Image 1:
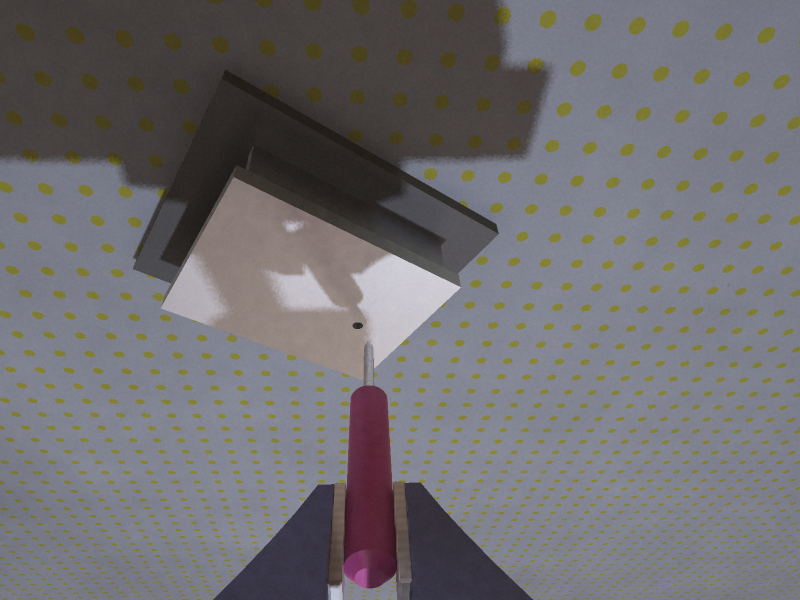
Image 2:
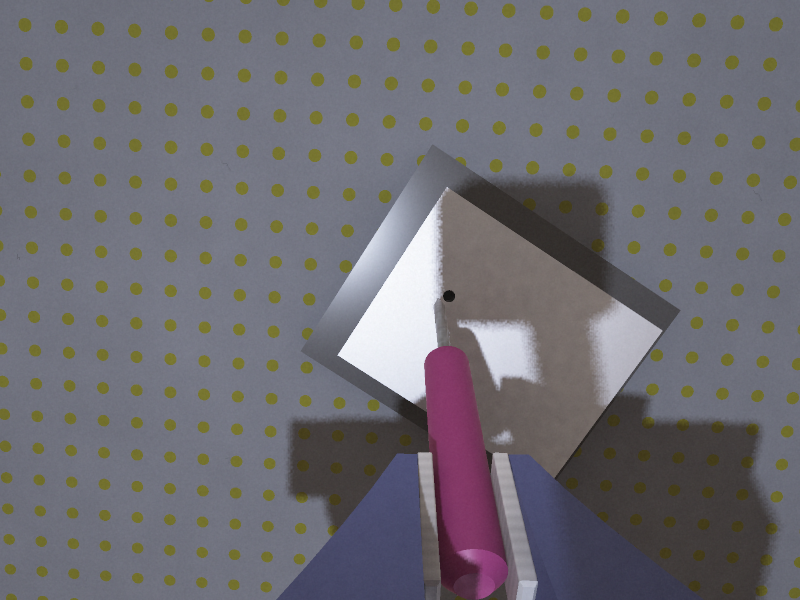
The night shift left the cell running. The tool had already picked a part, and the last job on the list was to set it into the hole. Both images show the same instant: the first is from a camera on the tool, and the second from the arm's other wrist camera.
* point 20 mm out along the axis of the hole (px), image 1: [357, 379]
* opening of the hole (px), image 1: [357, 325]
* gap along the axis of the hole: 6.1 mm
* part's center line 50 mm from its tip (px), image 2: [454, 427]
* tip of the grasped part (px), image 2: [438, 298]
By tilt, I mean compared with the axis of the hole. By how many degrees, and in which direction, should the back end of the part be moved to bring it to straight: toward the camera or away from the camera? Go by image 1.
21°, away from the camera
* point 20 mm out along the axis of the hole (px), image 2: [455, 305]
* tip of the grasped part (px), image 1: [368, 340]
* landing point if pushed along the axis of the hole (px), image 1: [368, 325]
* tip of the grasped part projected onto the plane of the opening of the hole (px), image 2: [436, 296]
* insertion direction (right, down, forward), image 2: [0.03, -0.14, 0.99]
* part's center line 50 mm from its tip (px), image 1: [369, 454]
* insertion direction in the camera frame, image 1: [-0.04, -0.75, 0.66]
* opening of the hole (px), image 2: [449, 296]
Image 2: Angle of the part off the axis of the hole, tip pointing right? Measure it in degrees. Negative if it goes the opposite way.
-1
